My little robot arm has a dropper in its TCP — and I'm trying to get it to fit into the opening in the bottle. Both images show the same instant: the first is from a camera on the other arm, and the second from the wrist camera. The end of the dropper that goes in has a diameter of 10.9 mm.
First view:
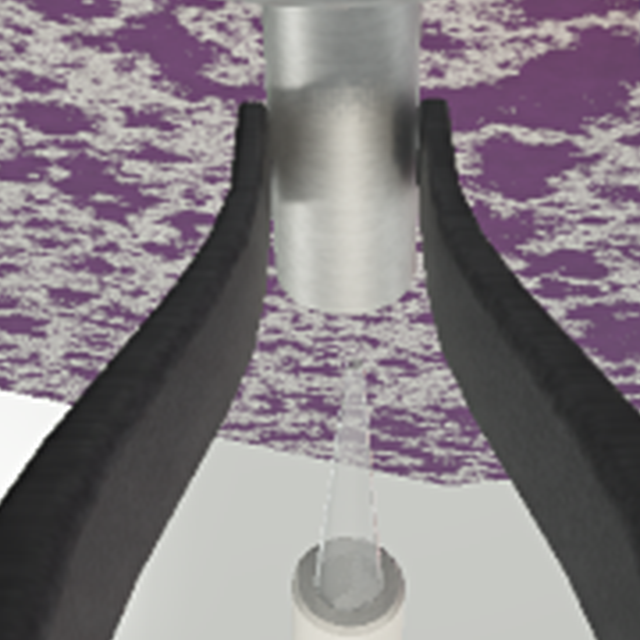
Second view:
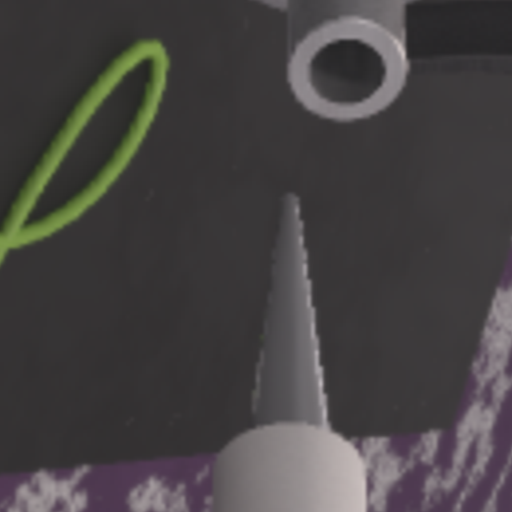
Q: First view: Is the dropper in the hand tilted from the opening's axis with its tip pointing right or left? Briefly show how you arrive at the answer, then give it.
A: Tip at [355, 364]
50 mm back along its center line: [348, 581]
If it were straight, that would be at [358, 581]
The difference has a component of 9.7 px left
At about 6.17 px/mm, that's 9.7 / 6.17 = 1.6 mm
Its tail end leans asin(1.6 / 50) = 2° that way, so its tip points right
Answer: right

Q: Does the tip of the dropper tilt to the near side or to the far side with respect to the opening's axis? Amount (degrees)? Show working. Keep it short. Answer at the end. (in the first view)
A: Tip at [355, 364]
50 mm back along its center line: [348, 581]
If it were straight, that would be at [358, 581]
The difference has a component of 0.1 px to the far side
At about 5.38 px/mm, that's 0.1 / 5.38 = 0.0 mm
Its tail end leans asin(0.0 / 50) = 0° that way
Answer: 0 degrees

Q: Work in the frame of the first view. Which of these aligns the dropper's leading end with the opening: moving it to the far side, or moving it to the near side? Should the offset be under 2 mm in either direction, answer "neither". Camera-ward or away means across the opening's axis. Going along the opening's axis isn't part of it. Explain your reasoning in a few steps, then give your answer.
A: The first view: tip at [355, 364], opening at [345, 267]
The second view: tip at [289, 200], opening at [346, 72]
Let g be the gap along the axis, d the offset away from the first view's camera, and s the offset to the right in the first view
s ≈ 1.1 mm
In the first view it looks 13.7 mm out along the axis: 0.73 g - 0.68 d = 13.7
In the second view it looks -8.6 mm across the axis (right is positive): -1.0 d - 0.05 s = -8.6
Solving: g = 26.7 mm, d = 8.5 mm
Answer: near side
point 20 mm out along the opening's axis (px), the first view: [347, 376]
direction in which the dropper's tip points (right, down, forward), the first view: [0.01, -0.83, -0.56]
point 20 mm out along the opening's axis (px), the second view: [349, 161]
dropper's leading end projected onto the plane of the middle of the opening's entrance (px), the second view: [289, 79]
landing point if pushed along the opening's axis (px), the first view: [353, 222]
